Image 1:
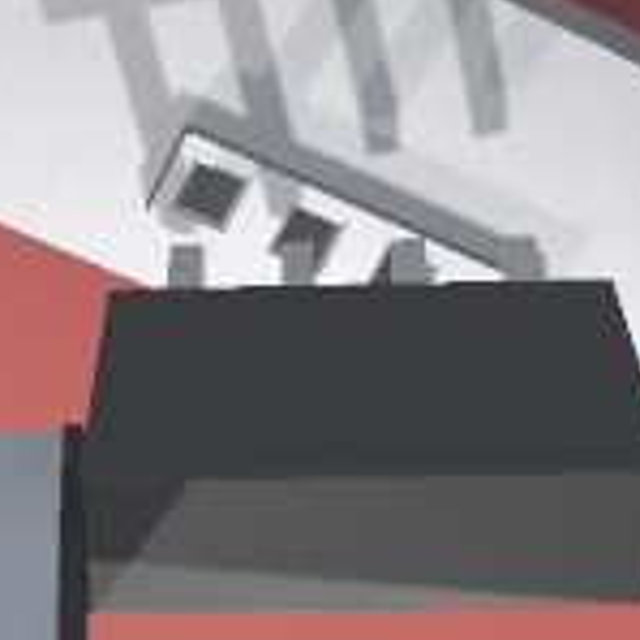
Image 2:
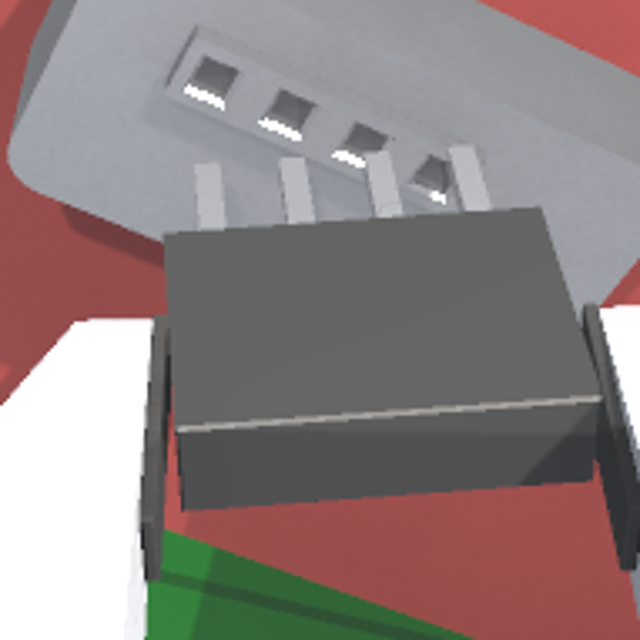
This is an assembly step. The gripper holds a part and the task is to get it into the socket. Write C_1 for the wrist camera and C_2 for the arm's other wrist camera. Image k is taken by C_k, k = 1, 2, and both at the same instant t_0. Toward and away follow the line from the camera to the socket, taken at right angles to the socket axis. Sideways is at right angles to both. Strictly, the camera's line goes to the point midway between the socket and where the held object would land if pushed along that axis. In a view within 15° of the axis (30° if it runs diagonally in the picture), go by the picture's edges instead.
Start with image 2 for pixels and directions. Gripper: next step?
Swing the part's back end 6 degrees left and 2 degrees away from the camera, pivoting on its tip. Twist it 28 degrees clockwise, as seen from its back end. Shift the part 1 mm left and 2 mm towards the camera. Then push it straight in.
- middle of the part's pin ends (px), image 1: (352, 255)
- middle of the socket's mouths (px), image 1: (354, 258)
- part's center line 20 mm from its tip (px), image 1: (361, 376)
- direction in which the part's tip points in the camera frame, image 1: [0.04, -0.47, 0.88]
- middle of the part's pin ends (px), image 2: (333, 165)
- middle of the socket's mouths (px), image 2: (327, 131)
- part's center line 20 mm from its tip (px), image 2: (358, 292)
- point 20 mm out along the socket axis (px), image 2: (326, 262)
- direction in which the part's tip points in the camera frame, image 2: [-0.07, -0.66, 0.75]
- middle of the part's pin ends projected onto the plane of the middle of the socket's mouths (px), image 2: (334, 144)
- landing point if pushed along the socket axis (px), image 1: (346, 239)
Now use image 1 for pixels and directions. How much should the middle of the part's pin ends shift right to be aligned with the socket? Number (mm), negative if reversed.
0
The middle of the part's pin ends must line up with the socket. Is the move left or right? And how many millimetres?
0 mm
